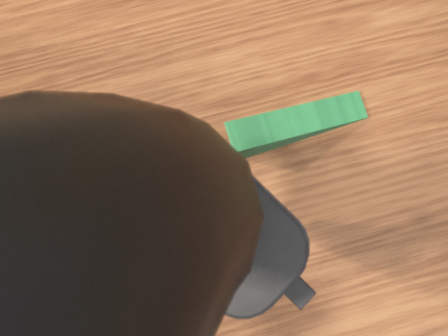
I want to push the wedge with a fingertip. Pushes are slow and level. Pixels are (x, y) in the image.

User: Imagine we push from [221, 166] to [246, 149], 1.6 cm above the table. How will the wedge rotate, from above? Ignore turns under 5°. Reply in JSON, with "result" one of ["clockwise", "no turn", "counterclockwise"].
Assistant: {"result": "no turn"}
